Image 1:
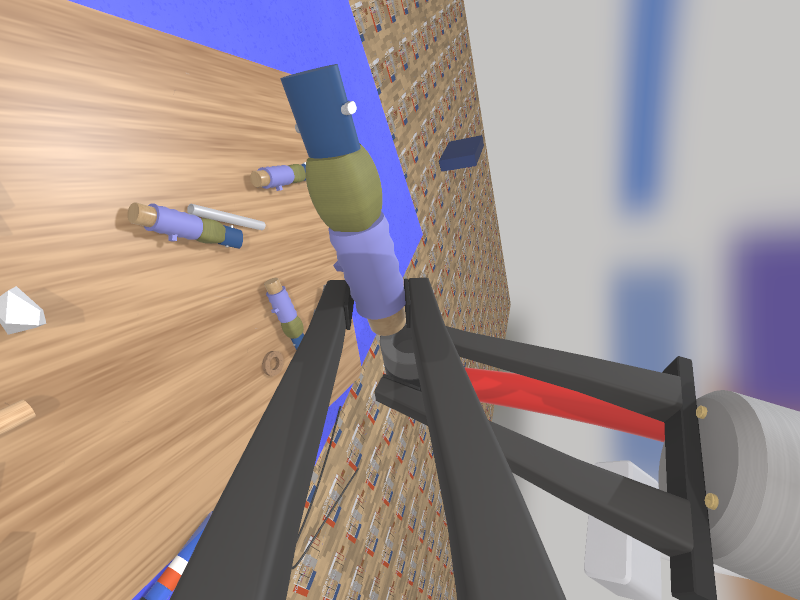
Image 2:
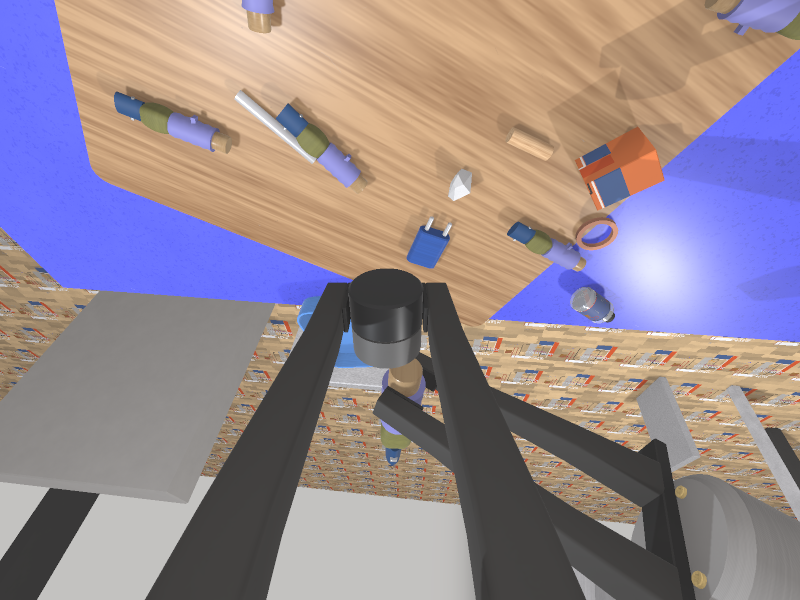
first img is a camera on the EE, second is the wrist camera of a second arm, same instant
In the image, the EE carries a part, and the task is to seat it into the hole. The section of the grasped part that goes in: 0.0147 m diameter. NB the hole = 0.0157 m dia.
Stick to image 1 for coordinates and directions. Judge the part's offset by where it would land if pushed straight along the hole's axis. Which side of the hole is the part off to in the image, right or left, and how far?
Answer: Left, 8 mm
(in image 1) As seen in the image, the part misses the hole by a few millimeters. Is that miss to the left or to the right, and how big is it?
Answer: To the left, 8 mm
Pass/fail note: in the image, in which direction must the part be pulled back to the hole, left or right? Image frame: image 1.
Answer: Right
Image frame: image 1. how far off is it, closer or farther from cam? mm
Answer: closer, 4 mm
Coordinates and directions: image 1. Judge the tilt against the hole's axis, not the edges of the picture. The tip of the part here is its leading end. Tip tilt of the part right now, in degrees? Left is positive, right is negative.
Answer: -7°
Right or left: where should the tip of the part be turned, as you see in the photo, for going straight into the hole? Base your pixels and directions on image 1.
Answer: left
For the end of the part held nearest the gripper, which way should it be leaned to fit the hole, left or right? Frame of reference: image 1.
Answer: right
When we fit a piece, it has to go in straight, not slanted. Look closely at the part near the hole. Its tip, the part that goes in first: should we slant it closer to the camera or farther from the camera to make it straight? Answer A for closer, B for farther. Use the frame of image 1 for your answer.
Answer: B
